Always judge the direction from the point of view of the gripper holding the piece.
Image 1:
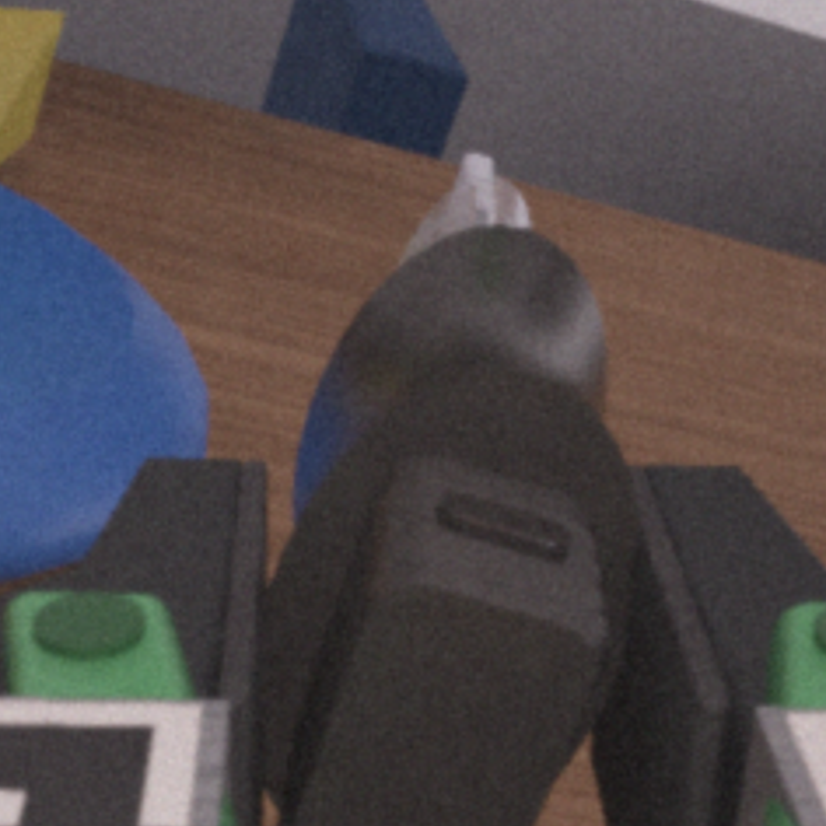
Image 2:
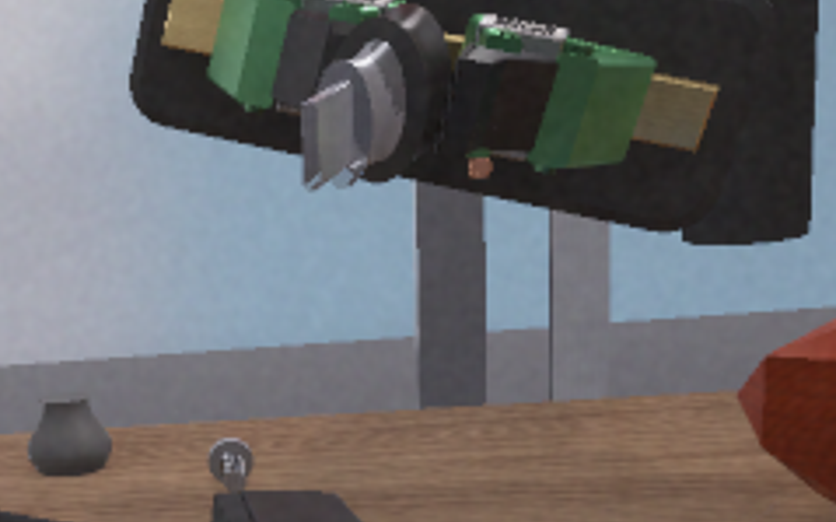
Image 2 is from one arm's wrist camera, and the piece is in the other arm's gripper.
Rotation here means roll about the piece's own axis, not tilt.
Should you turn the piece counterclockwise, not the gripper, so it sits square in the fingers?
Yes
